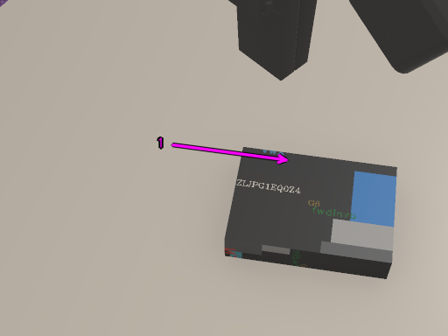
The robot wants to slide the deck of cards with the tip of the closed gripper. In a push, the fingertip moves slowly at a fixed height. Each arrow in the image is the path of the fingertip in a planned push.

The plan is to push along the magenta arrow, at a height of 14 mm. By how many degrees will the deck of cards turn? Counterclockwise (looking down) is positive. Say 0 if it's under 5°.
-25
